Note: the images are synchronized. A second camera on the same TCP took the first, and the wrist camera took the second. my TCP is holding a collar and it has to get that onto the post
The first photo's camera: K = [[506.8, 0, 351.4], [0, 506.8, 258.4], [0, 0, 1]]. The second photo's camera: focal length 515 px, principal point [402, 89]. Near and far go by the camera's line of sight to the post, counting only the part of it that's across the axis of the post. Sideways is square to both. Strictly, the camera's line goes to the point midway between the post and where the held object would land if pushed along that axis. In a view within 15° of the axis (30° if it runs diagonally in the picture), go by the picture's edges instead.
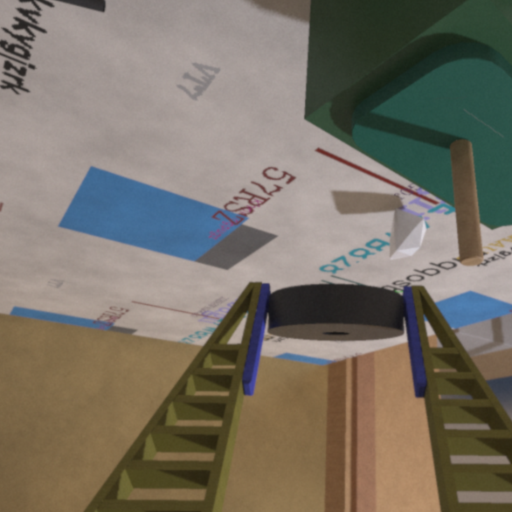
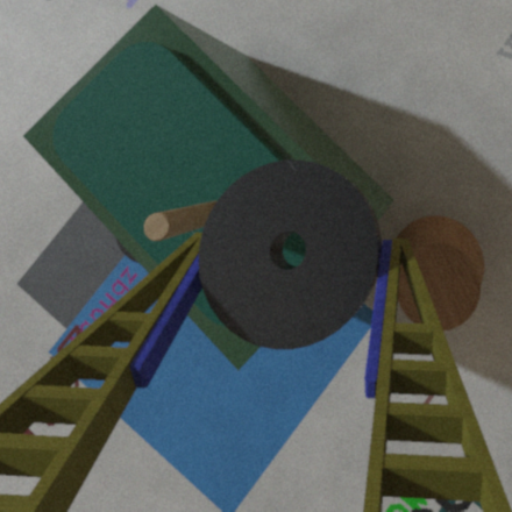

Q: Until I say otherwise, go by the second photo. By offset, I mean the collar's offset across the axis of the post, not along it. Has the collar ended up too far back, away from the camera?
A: No
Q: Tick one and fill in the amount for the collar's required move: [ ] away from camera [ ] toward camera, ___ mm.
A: Away from camera, 32.8 mm
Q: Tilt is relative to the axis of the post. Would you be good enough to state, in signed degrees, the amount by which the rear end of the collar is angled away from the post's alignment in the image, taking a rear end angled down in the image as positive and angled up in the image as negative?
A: -7.4°
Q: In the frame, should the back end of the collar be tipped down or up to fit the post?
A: down
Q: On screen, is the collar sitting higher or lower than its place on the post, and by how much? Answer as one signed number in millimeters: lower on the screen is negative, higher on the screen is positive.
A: -15.7 mm
